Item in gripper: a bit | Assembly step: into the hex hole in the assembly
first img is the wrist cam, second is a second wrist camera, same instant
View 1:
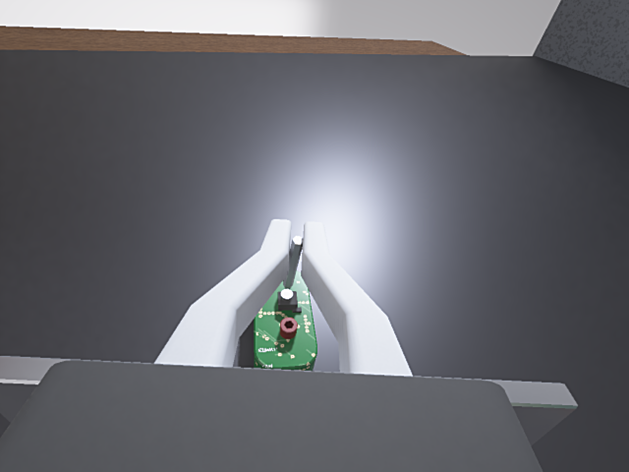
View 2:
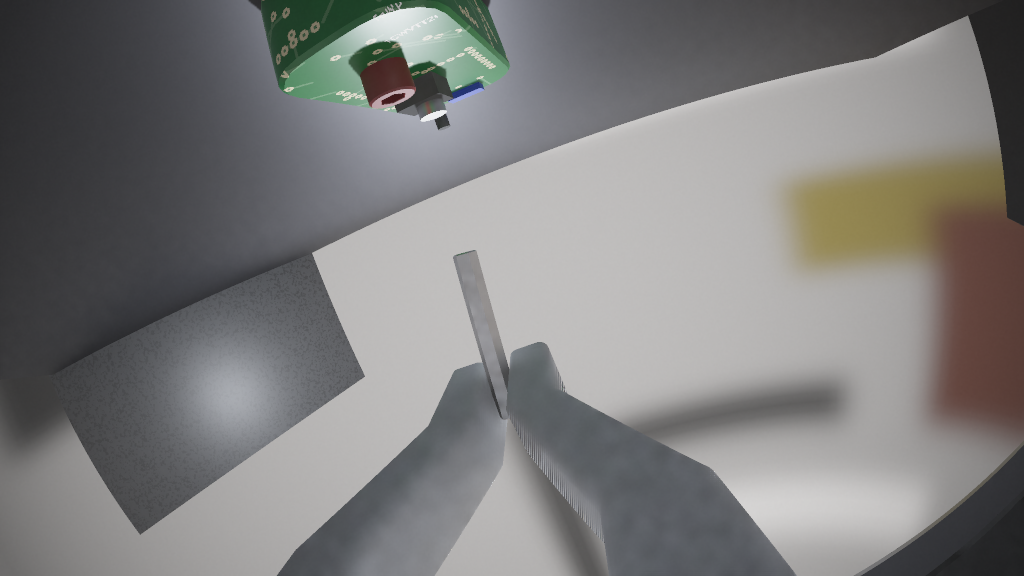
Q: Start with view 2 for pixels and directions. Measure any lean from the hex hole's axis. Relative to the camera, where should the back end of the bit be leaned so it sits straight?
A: Away from the camera

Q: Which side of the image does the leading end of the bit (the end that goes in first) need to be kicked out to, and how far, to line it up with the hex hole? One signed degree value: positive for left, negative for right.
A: 5.4°

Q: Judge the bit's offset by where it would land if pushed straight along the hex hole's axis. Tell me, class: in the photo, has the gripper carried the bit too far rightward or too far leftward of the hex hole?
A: It has carried it too far rightward.
